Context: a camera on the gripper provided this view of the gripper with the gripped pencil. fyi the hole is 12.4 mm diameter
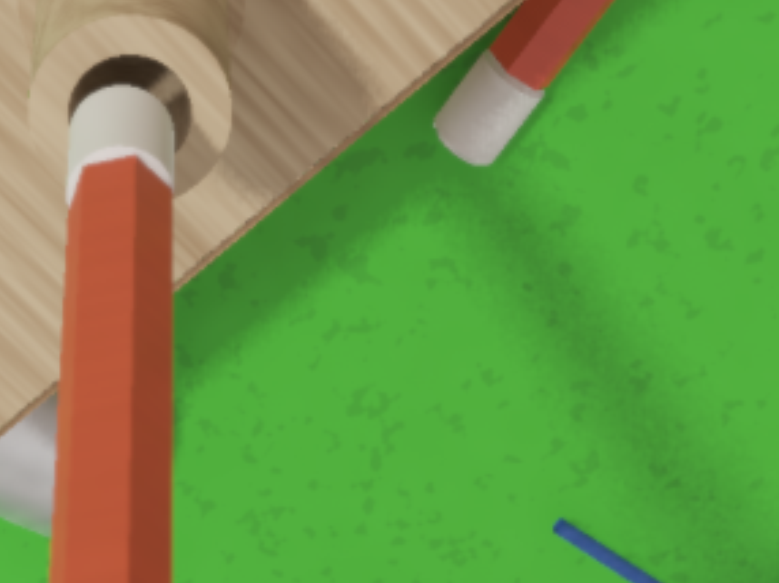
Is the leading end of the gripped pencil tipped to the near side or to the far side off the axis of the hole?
near side
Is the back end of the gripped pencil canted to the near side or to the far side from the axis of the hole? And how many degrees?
far side, 3°
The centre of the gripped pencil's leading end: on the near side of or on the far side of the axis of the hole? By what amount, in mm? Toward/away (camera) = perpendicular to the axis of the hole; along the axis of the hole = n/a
near side, 0.4 mm
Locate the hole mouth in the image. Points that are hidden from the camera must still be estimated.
(129, 114)
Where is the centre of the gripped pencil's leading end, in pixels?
(121, 128)
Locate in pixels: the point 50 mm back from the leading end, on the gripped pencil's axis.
(114, 426)
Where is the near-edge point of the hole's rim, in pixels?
(131, 54)
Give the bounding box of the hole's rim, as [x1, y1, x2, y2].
[68, 54, 191, 172]
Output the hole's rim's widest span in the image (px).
124 px
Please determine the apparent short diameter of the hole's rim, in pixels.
117 px
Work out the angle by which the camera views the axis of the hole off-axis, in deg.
25°
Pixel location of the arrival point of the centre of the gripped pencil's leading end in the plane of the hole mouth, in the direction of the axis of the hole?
(122, 110)
